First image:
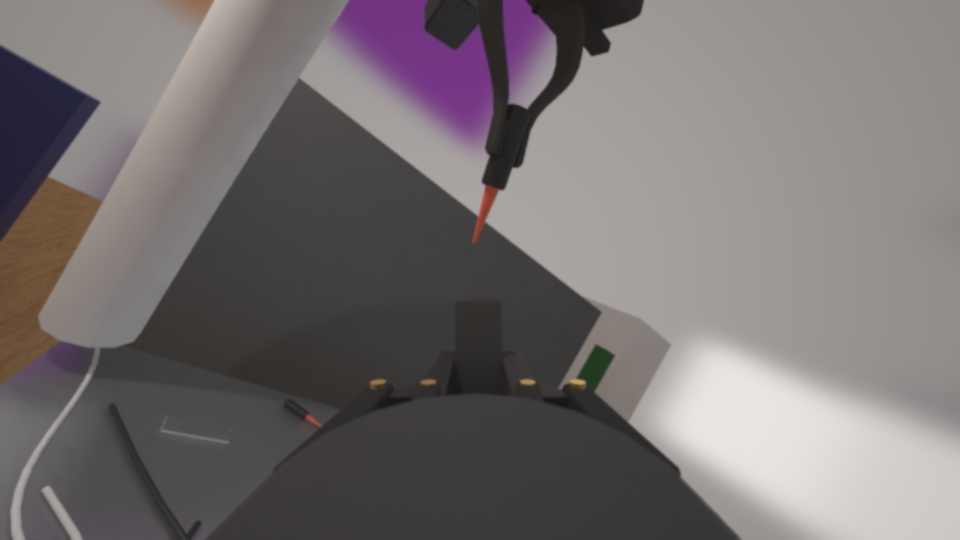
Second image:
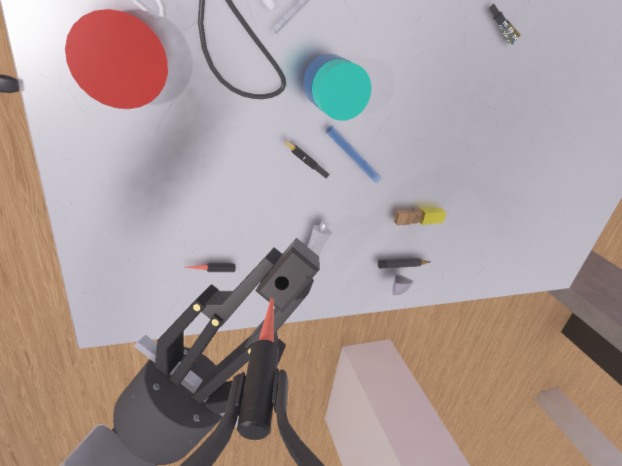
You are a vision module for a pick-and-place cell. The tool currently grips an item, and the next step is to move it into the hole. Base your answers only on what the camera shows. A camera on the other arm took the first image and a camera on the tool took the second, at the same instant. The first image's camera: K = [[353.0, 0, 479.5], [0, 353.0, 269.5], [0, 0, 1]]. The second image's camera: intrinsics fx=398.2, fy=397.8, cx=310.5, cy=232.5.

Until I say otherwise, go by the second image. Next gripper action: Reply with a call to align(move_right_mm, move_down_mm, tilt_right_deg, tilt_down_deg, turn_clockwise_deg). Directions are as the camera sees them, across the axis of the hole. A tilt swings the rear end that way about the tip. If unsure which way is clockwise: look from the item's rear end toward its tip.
align(2.5, -1.5, 1, -31, 0)
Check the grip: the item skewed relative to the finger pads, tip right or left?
right
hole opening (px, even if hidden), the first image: (475, 301)
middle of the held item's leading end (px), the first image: (473, 243)
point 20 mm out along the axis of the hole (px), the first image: (475, 260)
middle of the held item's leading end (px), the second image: (271, 299)
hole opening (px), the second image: (281, 283)
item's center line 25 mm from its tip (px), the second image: (266, 341)
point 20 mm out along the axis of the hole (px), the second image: (278, 292)
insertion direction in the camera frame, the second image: [0.01, -0.10, 1.00]
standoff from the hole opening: 27.6 mm
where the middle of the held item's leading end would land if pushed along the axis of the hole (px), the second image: (277, 285)
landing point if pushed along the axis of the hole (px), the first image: (473, 300)
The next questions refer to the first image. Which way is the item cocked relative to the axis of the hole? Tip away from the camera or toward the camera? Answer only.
away
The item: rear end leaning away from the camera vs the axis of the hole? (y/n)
no
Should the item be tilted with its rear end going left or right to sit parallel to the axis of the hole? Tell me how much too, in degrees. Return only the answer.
18.1° left
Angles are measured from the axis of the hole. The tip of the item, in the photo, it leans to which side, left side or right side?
left
